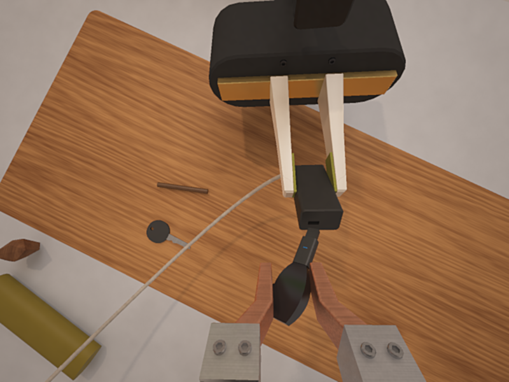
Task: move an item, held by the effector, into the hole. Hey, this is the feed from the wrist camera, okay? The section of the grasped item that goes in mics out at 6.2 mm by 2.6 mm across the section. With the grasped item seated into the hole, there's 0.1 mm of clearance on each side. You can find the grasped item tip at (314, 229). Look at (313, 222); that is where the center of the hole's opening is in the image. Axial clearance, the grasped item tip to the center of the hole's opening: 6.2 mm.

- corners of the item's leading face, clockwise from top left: (308, 227), (319, 229), (320, 231), (309, 229)
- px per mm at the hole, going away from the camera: 1.2
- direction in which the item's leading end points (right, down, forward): [0.44, -0.76, 0.48]
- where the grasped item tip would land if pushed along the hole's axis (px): (312, 221)

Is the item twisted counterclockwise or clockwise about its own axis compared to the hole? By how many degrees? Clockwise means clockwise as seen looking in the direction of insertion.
Hard to tell from this view: somewhere between 14.0° counterclockwise and 46.0° counterclockwise. A closer look or another angle would help.

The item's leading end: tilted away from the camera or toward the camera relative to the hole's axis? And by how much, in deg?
toward, 10.6°

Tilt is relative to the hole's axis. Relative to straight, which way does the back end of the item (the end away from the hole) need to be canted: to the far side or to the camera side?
Camera side

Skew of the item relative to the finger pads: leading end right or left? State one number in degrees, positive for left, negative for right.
-25.6

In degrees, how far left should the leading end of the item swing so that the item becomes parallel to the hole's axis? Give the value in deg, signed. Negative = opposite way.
29.8

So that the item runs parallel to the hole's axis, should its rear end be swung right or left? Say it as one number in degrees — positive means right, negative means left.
29.8

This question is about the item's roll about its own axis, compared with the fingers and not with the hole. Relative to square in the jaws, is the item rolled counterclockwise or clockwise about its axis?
counterclockwise

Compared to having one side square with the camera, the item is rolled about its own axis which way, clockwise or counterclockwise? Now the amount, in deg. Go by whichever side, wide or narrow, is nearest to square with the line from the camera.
Can't tell exactly from this view: somewhere between 2.0° clockwise and 30.0° counterclockwise. A closer look or another angle would help.

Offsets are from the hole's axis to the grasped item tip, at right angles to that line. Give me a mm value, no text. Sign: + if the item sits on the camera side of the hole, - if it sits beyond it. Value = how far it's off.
1.4

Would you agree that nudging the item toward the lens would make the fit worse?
Yes
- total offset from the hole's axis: 1.5 mm
